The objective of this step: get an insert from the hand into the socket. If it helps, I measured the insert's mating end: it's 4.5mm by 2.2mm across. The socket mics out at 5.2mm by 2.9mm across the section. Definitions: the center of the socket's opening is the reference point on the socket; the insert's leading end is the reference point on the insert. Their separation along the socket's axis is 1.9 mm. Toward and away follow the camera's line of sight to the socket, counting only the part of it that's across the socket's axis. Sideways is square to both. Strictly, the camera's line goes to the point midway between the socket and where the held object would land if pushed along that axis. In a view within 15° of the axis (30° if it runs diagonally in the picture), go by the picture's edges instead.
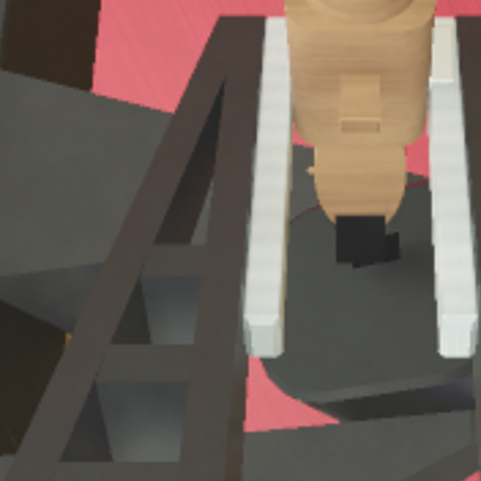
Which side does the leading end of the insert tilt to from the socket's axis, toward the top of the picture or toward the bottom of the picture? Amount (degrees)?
down, 19°
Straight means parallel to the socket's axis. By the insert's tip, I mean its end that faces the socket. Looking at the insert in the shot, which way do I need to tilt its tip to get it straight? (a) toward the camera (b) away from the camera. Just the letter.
a
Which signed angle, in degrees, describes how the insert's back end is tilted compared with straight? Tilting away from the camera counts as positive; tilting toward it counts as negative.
-20°
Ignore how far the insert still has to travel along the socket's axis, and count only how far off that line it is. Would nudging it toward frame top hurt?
No
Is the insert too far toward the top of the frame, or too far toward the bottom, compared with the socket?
Too far toward the bottom
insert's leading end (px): (360,253)
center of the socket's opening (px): (375,250)
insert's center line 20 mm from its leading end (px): (360,156)
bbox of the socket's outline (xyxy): [352, 231, 399, 268]
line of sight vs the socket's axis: 34°
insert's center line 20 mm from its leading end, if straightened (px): (252,176)
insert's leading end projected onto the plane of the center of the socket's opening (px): (369,259)
